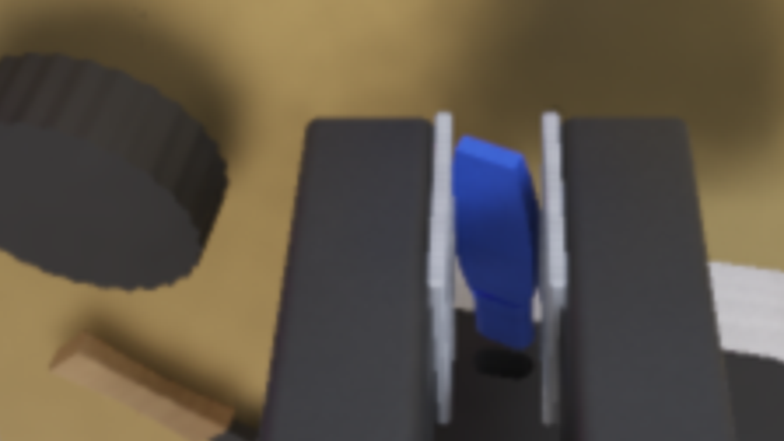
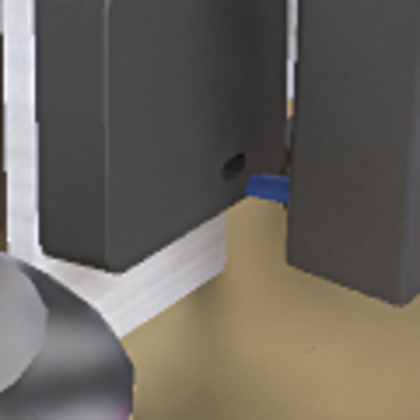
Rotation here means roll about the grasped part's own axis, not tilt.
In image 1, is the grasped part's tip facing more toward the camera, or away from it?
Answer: Away
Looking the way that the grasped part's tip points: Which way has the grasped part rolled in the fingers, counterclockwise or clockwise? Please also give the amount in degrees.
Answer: Clockwise, 25 degrees
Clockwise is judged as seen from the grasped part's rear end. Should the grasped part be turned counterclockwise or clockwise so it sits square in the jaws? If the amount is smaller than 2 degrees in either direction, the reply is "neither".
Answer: Counterclockwise
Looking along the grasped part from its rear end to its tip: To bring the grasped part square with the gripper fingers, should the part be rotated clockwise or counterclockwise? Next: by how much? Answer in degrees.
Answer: Counterclockwise, 25 degrees
